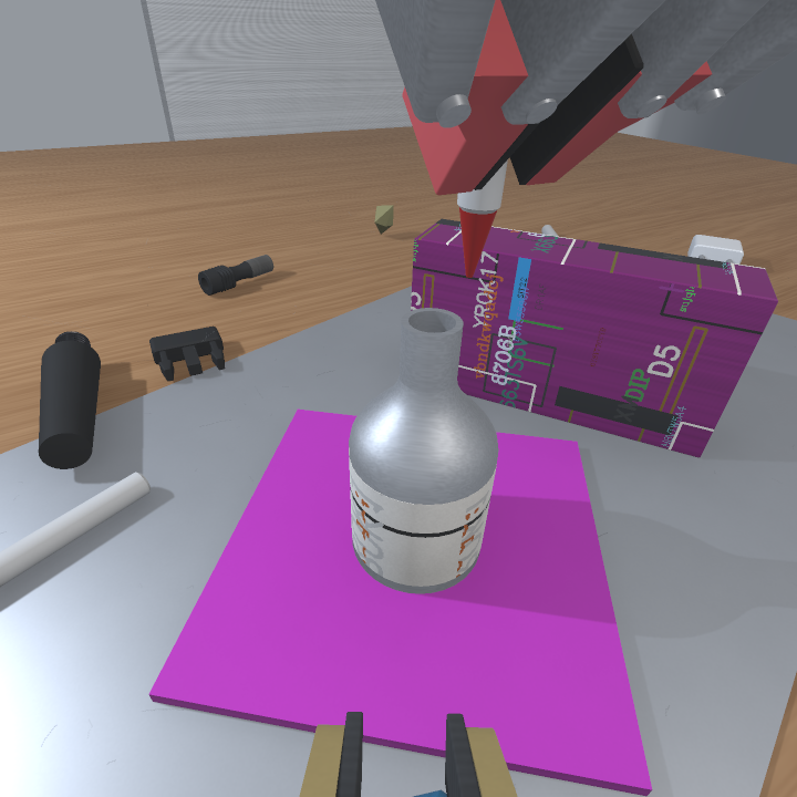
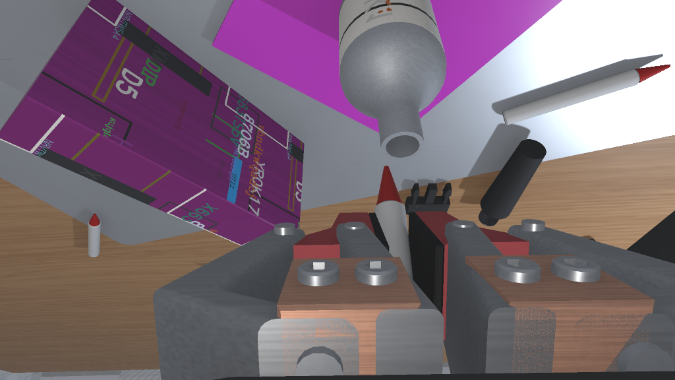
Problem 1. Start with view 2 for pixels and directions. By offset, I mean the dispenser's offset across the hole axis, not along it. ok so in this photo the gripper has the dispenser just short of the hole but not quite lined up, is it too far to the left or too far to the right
too far to the left

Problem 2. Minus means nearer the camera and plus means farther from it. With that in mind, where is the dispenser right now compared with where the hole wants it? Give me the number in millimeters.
-4.9 mm
